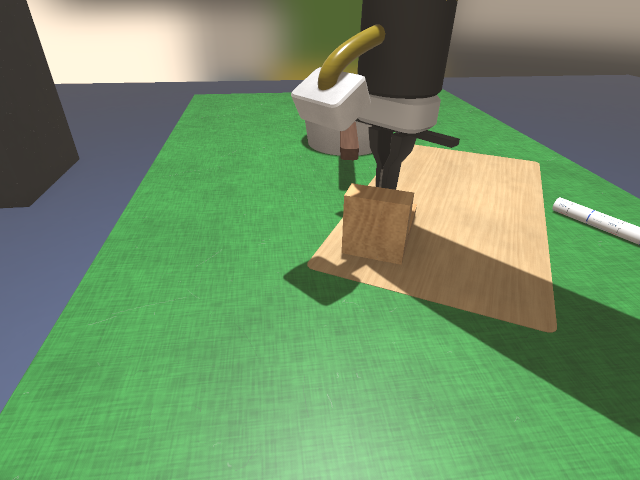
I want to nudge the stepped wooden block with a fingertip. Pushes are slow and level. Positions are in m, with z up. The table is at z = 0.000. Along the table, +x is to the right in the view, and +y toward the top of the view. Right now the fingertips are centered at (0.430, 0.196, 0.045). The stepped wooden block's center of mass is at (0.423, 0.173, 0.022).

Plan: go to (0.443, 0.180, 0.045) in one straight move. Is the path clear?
Yes.
